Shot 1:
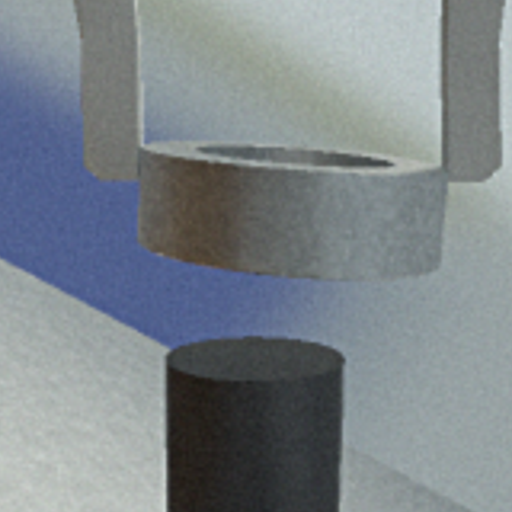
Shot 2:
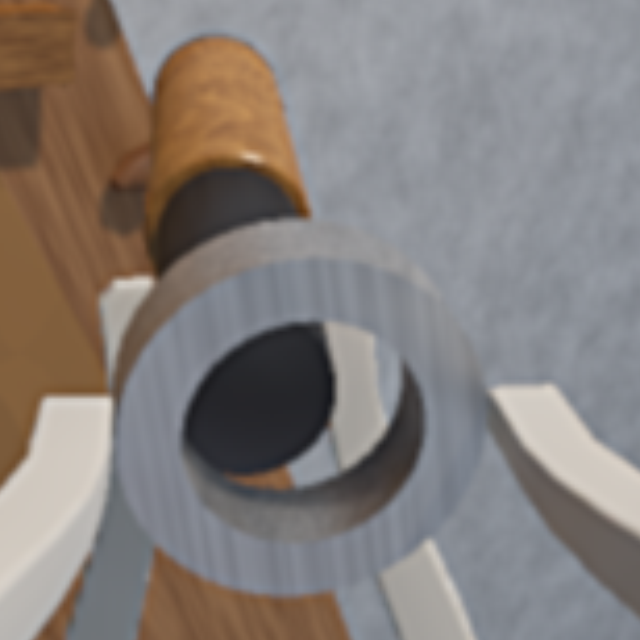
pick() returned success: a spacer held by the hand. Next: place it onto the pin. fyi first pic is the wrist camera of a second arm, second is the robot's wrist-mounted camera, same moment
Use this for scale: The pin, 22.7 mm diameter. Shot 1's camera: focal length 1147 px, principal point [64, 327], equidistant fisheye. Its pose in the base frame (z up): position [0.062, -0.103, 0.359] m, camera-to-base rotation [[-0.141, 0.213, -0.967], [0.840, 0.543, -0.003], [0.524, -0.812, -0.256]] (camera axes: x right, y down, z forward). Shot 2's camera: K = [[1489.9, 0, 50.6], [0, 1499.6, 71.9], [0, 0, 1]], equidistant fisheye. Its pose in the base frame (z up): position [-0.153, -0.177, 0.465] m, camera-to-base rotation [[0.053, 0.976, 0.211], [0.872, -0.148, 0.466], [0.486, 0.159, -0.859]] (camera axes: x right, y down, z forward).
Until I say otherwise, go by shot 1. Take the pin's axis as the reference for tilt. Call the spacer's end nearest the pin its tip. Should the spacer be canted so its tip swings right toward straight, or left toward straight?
Right
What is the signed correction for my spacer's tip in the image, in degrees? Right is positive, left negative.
4°
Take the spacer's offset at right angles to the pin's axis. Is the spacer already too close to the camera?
No
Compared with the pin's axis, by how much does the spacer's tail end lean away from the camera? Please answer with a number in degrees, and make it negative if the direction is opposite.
0
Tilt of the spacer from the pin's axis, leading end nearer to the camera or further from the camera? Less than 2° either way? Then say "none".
none
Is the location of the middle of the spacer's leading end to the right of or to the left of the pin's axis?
Right
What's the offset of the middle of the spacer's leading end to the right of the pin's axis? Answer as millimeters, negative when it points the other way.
4.3
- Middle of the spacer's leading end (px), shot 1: [288, 250]
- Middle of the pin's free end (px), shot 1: [254, 357]
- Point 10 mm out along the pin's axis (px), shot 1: [254, 278]
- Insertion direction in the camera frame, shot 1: [0.03, 0.98, 0.22]
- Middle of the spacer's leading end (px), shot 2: [288, 386]
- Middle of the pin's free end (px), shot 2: [243, 393]
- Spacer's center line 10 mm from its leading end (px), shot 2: [301, 426]
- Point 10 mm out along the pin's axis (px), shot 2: [247, 430]
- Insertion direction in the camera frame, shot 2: [0.08, -0.22, 0.97]
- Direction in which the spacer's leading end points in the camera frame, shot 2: [0.01, -0.23, 0.97]
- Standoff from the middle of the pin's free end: 12.5 mm
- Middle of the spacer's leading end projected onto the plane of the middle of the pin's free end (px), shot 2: [281, 342]
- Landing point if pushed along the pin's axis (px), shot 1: [288, 345]
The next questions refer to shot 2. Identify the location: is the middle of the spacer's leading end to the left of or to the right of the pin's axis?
Right
